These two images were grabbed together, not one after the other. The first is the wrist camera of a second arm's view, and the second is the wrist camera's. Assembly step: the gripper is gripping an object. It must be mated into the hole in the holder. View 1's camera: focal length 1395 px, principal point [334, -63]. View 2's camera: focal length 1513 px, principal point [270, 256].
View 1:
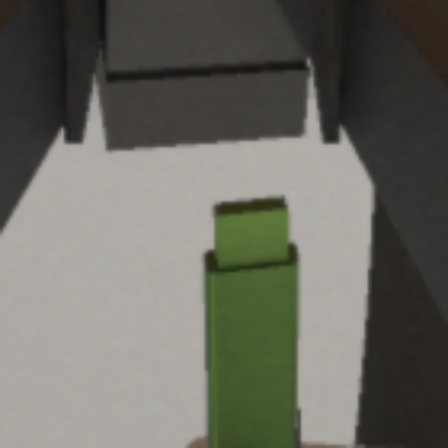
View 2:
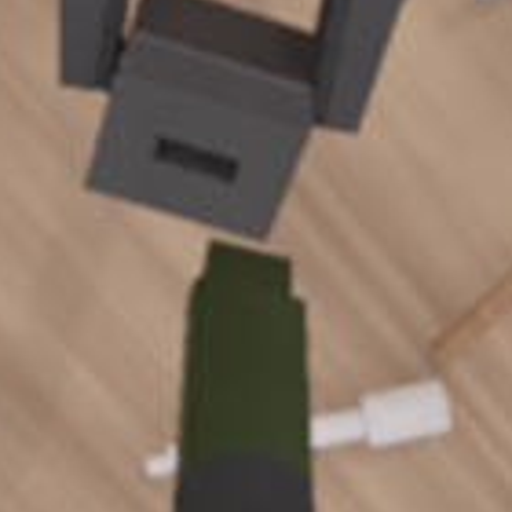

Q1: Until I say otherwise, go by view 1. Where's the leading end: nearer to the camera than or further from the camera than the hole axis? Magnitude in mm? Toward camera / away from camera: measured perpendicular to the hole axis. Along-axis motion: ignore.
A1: Further, 1 mm

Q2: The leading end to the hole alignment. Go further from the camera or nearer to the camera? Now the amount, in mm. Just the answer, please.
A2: Nearer, 1 mm

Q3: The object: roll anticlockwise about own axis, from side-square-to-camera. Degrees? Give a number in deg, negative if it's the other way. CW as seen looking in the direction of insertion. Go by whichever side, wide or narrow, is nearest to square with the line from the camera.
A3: -8

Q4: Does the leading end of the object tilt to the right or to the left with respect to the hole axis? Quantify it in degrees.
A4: Left, 3°
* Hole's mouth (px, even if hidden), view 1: [197, 103]
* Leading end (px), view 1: [251, 205]
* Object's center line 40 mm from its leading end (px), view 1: [251, 420]
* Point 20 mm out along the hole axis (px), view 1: [192, 226]
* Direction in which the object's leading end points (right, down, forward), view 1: [0.03, -0.88, -0.47]
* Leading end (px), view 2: [247, 257]
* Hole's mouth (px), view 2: [195, 161]
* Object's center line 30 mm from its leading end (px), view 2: [244, 431]
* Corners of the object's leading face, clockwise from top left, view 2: [211, 238], [289, 257], [282, 276], [204, 257]
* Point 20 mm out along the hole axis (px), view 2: [180, 251]
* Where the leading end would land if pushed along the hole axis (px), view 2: [255, 179]
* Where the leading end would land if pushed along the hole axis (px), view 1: [257, 99]
